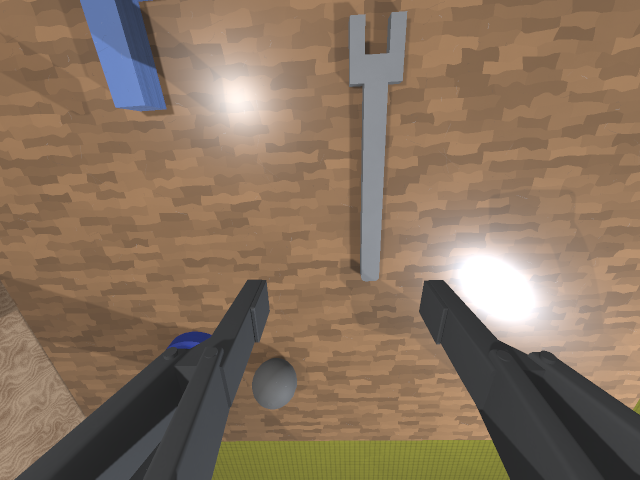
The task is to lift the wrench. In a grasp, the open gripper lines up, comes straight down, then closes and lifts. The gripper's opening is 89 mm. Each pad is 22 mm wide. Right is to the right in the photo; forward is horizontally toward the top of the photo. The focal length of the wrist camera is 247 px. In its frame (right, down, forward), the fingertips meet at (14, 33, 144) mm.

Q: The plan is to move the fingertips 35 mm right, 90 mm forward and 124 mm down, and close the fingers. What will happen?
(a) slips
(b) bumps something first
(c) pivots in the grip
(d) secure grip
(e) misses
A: d
